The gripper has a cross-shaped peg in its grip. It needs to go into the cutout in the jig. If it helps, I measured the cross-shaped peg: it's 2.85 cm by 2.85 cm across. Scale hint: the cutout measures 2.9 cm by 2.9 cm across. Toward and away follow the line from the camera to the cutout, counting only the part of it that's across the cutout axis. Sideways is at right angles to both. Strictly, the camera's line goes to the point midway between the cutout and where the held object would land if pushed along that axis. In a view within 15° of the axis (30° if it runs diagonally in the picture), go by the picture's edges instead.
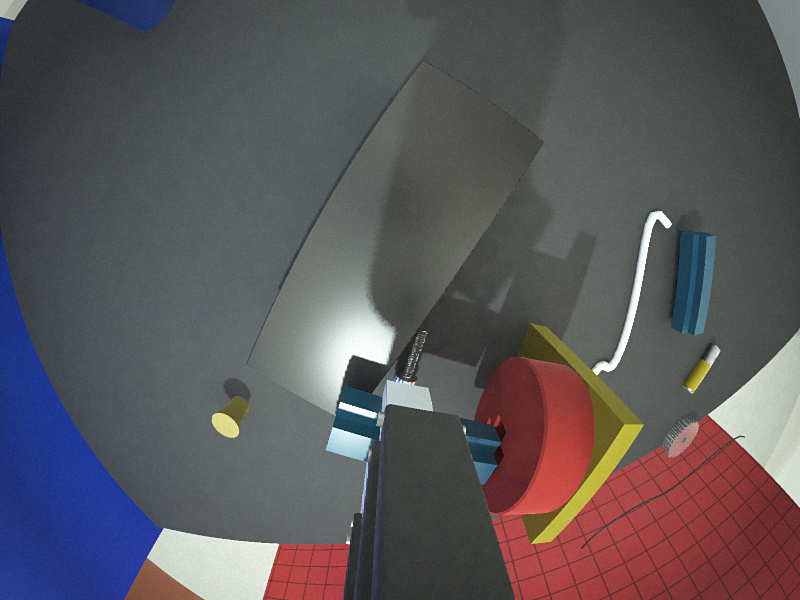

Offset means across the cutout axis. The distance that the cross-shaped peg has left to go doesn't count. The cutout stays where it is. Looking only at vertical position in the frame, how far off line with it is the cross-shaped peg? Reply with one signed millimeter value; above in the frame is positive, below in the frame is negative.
-5.3 mm
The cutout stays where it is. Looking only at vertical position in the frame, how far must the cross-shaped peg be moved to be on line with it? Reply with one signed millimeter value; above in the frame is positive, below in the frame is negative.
+5.3 mm
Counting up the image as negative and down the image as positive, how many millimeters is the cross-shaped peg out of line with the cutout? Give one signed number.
+5.3 mm
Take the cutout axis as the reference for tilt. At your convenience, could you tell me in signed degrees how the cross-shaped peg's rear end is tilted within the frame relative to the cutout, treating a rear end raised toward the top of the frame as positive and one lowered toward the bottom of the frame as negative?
+5°
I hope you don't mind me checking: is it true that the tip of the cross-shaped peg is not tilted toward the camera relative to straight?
Yes
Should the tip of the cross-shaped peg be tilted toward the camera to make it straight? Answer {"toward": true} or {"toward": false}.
{"toward": true}
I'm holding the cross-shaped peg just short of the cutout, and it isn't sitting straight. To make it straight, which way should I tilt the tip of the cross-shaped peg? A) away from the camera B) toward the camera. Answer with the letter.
B
